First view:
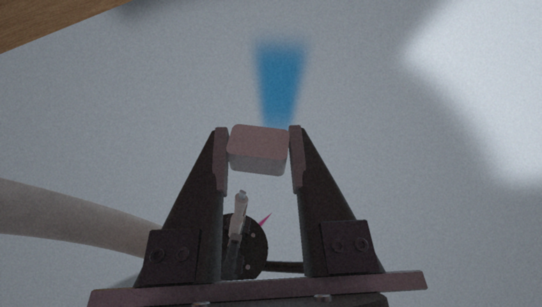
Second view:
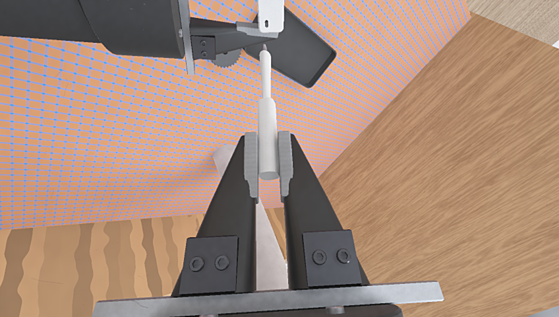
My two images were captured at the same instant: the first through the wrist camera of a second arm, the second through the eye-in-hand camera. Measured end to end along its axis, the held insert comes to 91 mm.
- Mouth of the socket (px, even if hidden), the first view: (243, 162)
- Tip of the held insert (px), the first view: (242, 191)
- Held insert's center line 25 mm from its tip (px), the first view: (239, 207)
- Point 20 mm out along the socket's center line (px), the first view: (245, 180)
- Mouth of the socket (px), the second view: (266, 23)
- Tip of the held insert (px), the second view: (264, 47)
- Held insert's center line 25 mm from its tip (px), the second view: (265, 74)
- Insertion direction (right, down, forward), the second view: [-0.09, -0.79, 0.61]
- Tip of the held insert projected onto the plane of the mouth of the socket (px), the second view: (263, 26)
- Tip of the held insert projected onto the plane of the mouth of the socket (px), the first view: (239, 166)
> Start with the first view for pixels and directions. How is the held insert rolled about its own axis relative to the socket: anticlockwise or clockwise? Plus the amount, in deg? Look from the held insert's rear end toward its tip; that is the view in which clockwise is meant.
Hard to tell from this view: probably between 11° anticlockwise and 43° anticlockwise. I'd look again from closer, or from another side.
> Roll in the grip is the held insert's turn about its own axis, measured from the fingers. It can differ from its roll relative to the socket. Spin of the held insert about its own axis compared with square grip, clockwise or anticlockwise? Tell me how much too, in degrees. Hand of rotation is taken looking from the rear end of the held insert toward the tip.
Can't tell exactly from this view: somewhere between 8° clockwise and 24° anticlockwise. A closer look or another angle would help.
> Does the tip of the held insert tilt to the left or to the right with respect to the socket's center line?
Right
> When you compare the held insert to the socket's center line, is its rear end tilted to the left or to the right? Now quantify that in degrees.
9° left
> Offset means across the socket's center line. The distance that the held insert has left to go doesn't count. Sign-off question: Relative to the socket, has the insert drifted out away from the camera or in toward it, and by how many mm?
In toward the camera, 2 mm
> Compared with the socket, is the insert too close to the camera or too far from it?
Too close
